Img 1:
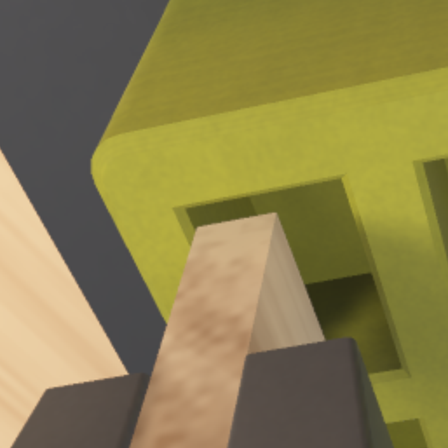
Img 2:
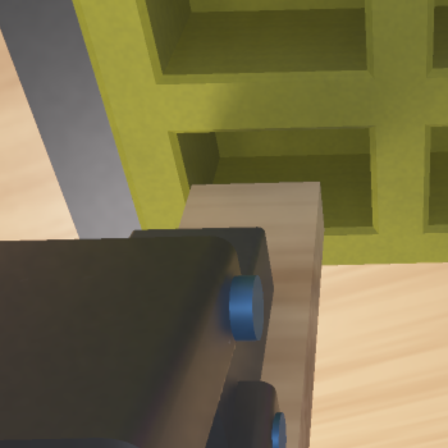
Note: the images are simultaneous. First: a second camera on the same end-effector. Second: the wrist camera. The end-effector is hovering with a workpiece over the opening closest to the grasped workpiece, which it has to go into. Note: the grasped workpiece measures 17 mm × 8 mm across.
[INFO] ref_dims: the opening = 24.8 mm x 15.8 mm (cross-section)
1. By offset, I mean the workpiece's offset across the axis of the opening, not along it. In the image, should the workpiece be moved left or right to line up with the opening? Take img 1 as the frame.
Right

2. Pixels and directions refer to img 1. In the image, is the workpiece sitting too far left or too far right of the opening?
Left

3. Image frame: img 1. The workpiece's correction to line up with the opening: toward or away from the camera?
Away
